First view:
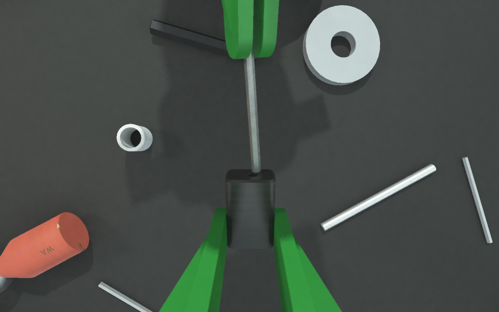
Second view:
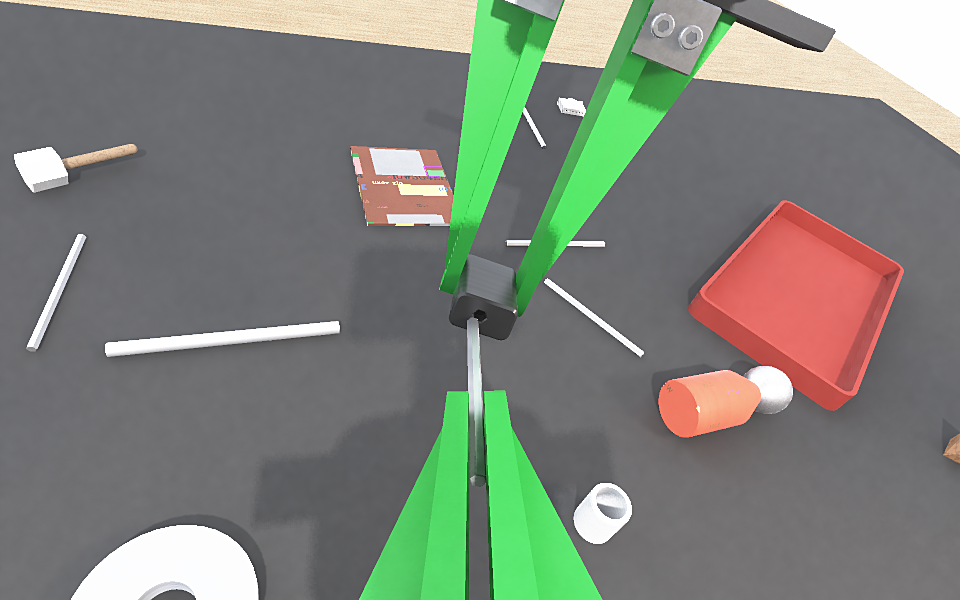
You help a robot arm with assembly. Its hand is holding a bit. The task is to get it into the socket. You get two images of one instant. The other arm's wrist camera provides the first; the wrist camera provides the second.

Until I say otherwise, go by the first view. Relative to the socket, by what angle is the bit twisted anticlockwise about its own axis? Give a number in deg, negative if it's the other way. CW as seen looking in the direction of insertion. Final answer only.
+2
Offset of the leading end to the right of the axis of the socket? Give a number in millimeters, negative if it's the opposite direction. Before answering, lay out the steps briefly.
Leading end at (256, 171), socket at (253, 174)
Gap along the axis ≈ 0.3 mm
Pushed straight in, it lands at (256, 172)
Its miss has a component of 3.3 px to the right
Scale that way ≈ 2.39 px/mm
Offset = 3.3 / 2.39 = 1.4 mm
Answer: +1.4
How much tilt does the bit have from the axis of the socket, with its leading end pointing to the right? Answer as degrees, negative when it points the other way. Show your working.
Leading end at (256, 171)
30 mm back along its center line: (251, 100)
If it were straight, that would be at (257, 99)
The difference has a component of 5.4 px to the left
At about 2.59 px/mm, that's 5.4 / 2.59 = 2.1 mm
Its tail end leans asin(2.1 / 30) = 4° that way, so its leading end points to the right
Answer: +4
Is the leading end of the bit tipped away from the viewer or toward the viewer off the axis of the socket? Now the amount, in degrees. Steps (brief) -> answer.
If it were straight, the bit would be seen about 67° from end-on
It's seen about 66° from end-on
Its tail end leans 67 - 66 = 1° toward the viewer, so its leading end points away from the viewer
Answer: away, 1 degree
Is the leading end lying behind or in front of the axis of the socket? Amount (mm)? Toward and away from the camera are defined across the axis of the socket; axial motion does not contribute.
behind, 2.5 mm
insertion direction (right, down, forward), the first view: [0.00, 0.94, 0.35]
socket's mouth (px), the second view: (479, 316)
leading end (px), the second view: (472, 321)
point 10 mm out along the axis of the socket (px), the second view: (478, 332)
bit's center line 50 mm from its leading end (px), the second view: (476, 425)
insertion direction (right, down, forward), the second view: [0.04, -0.45, 0.89]
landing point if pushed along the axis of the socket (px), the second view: (472, 321)
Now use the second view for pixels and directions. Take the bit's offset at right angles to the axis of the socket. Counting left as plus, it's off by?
2.0 mm
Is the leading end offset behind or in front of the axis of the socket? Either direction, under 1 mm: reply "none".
behind
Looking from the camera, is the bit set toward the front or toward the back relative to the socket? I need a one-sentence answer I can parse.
It is set toward the back.
